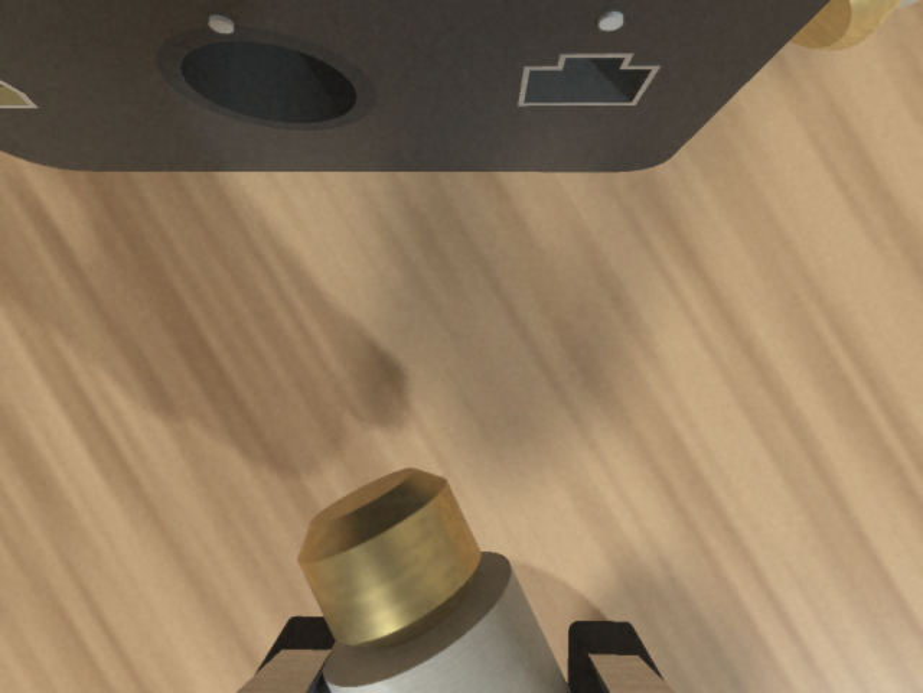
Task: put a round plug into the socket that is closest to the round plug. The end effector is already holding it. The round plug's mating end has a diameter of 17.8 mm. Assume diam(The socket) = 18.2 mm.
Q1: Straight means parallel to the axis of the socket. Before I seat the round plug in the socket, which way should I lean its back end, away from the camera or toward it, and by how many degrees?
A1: Away from the camera, by 8 degrees.

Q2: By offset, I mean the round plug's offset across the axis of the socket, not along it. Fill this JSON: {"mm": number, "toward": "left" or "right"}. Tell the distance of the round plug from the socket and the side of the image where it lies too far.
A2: {"mm": 10, "toward": "right"}

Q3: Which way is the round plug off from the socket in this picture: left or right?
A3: right

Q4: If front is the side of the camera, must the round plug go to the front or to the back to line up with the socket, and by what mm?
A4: To the back, 4 mm.

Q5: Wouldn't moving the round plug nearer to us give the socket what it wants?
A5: No

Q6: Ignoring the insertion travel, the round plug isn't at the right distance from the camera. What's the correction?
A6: Move it farther from the camera.

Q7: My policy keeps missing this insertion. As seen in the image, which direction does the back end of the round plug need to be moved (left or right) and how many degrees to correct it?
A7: Left, 25 degrees

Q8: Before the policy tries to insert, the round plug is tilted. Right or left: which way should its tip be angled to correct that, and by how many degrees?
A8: Right, 25 degrees

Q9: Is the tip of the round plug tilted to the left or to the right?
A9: The tip is tilted to the left.
